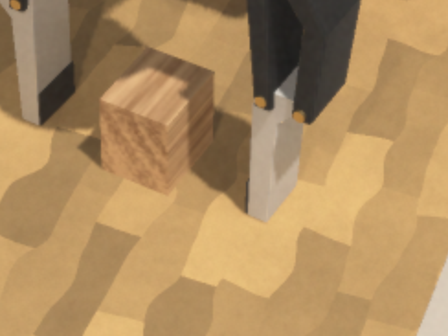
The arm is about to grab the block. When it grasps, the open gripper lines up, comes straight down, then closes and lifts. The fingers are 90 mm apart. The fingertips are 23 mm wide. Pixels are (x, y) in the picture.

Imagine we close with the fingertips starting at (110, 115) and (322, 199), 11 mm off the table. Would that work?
Yes.
